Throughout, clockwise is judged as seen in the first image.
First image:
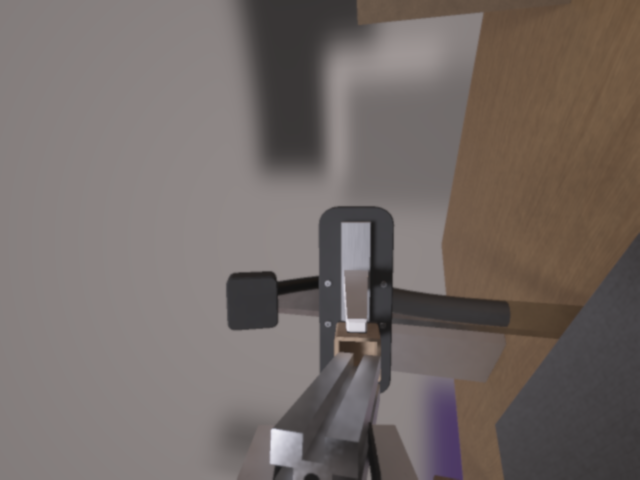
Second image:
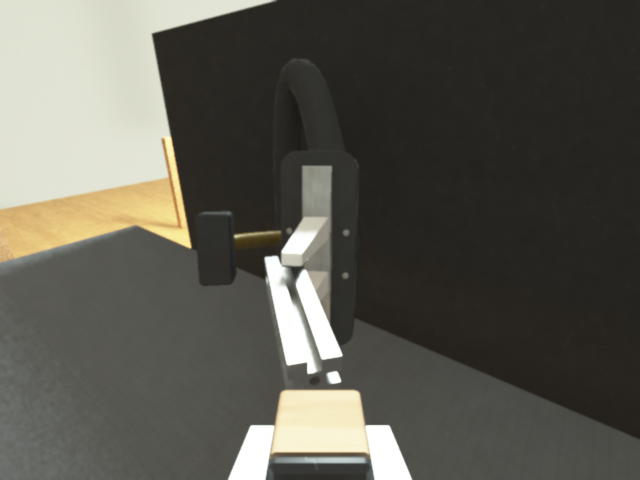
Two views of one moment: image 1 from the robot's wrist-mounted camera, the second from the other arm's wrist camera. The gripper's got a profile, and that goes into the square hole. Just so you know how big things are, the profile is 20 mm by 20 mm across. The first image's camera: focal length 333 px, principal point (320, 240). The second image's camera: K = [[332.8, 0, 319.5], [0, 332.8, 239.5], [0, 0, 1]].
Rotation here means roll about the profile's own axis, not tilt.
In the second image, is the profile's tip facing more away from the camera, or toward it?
toward
